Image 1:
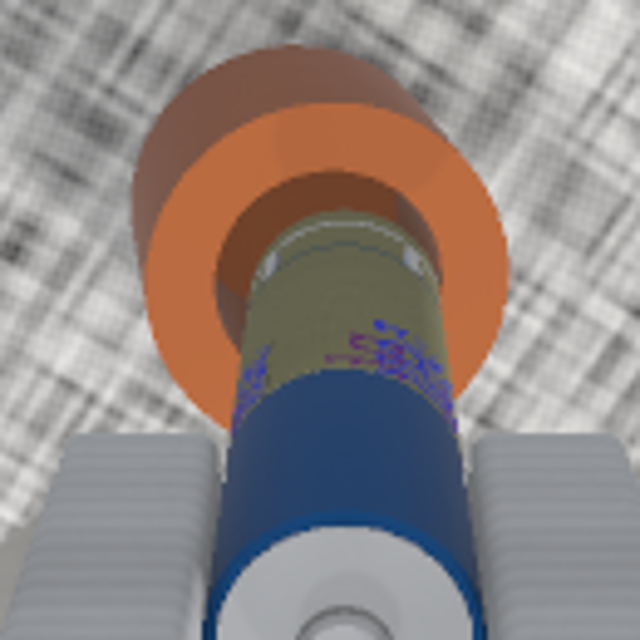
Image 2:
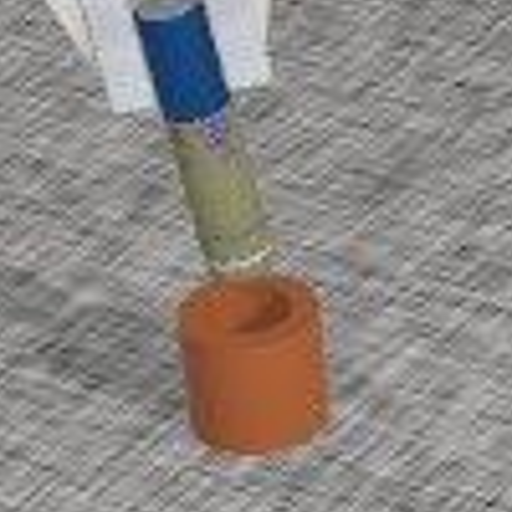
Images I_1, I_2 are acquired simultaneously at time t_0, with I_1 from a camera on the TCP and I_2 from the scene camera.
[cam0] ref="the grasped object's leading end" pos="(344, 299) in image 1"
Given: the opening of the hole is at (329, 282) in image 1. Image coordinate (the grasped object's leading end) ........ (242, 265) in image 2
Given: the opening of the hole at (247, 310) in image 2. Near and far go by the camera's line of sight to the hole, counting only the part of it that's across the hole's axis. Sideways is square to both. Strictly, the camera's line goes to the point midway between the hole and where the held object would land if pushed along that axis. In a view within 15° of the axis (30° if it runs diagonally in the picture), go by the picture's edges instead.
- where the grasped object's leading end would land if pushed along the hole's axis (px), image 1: (327, 265)
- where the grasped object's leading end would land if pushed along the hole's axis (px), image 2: (247, 306)
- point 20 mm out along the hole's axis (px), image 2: (233, 192)
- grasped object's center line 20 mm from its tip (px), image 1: (344, 423)
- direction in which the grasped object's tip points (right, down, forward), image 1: [0.00, -0.24, 0.97]
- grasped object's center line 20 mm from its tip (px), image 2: (209, 148)

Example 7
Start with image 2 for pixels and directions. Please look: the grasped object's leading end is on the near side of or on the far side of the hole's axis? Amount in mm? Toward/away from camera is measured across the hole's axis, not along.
far side, 1 mm
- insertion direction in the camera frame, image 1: [-0.14, -0.24, 0.96]
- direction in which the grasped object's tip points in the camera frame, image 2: [0.21, 0.76, 0.62]

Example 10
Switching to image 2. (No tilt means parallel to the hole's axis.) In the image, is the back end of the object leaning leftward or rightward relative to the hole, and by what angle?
Leftward, 8°
